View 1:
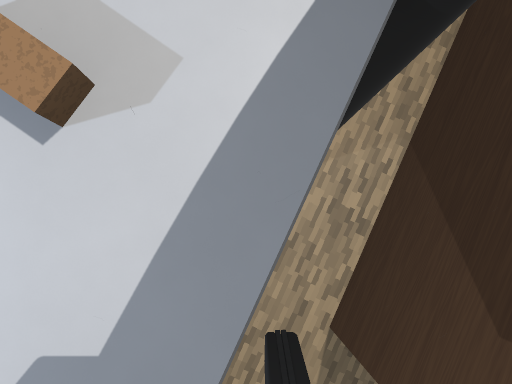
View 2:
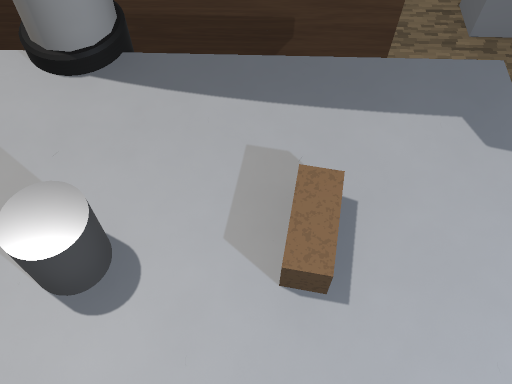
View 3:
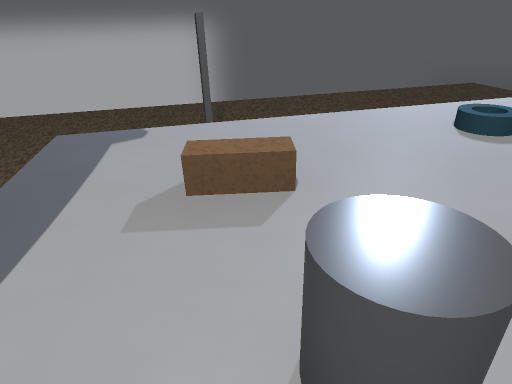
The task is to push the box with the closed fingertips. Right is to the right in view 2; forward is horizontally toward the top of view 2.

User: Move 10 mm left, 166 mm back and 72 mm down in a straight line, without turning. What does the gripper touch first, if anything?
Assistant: Nothing
